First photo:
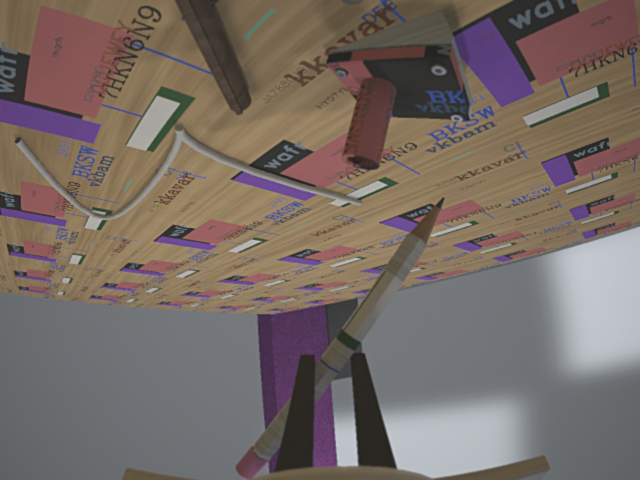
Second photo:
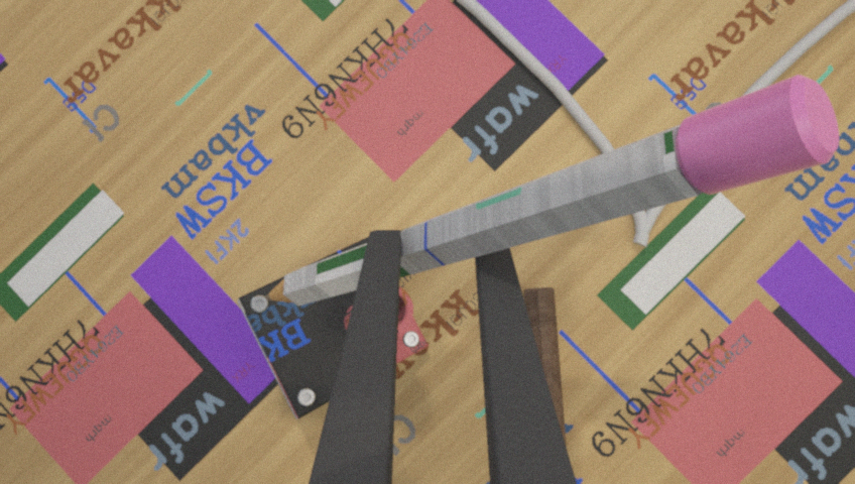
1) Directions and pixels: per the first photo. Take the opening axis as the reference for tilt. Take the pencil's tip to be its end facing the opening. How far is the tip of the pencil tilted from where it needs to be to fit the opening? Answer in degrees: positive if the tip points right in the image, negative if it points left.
+20°
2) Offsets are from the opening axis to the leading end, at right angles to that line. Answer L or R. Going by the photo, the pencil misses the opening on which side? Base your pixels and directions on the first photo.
R
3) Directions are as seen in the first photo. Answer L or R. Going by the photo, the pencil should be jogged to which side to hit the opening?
L
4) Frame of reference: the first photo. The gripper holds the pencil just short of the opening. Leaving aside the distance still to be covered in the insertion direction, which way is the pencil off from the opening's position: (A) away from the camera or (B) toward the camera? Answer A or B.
A
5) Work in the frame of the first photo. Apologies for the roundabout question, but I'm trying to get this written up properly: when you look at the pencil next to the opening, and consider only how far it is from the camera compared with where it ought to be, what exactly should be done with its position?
Move it closer to the camera
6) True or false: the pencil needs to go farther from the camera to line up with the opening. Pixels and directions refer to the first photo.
False
